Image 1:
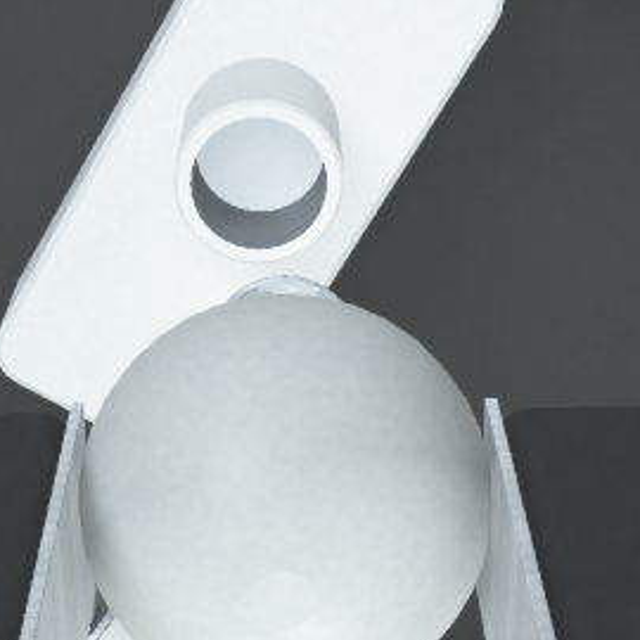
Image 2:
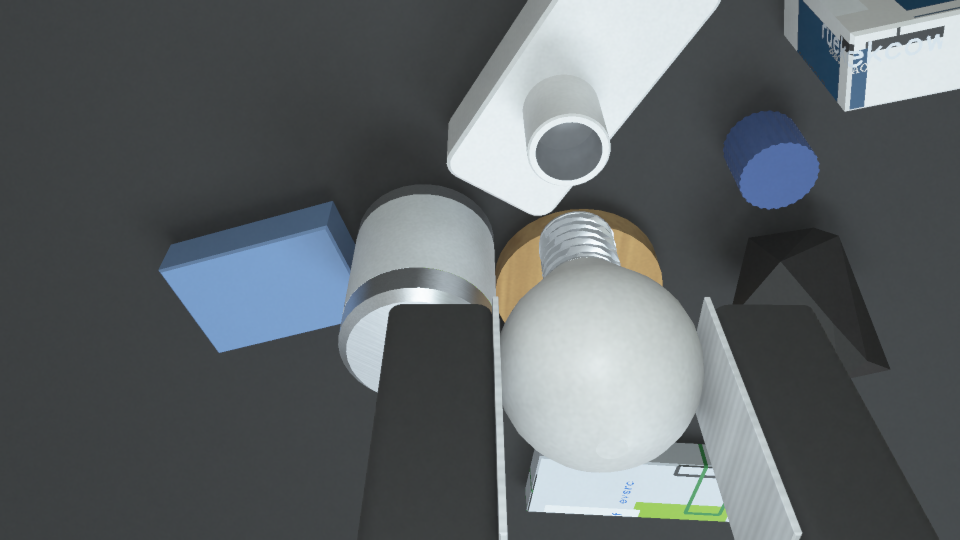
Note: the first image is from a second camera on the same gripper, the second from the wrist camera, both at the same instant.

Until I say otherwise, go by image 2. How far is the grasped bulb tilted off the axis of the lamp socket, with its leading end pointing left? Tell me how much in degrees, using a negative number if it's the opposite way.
0
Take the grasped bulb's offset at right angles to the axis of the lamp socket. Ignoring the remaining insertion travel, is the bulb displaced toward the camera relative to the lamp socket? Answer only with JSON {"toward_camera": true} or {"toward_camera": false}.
{"toward_camera": true}
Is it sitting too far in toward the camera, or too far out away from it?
Too far in toward the camera
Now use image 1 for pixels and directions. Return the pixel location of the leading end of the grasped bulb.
(284, 343)
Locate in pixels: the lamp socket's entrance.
(258, 184)
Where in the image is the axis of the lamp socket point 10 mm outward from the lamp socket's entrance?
(257, 216)
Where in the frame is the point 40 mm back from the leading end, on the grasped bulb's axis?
(284, 594)
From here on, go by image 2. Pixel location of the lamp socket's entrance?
(569, 152)
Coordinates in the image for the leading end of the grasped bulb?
(575, 240)
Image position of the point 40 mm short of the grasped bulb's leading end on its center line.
(611, 443)
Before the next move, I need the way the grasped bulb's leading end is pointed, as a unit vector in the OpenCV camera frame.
[-0.01, -0.63, 0.78]
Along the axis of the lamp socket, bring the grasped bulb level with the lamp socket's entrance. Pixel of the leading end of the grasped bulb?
(557, 137)
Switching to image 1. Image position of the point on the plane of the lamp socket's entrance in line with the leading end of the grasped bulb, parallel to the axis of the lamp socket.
(284, 216)
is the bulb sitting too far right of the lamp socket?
yes
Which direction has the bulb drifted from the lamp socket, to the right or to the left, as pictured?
It has drifted to the right.
